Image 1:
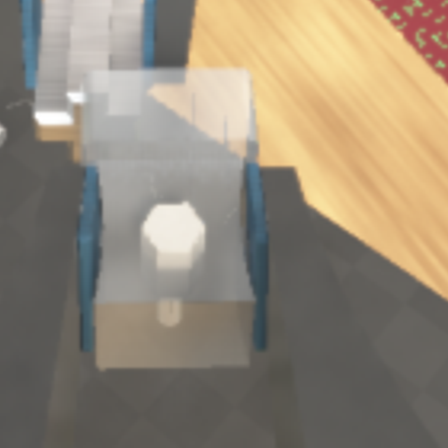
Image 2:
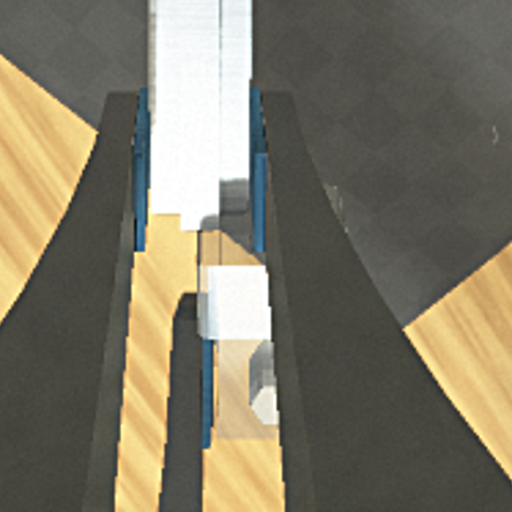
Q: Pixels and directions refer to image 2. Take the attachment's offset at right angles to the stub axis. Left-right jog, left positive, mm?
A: 10.8 mm
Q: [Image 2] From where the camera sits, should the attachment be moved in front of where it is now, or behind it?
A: behind
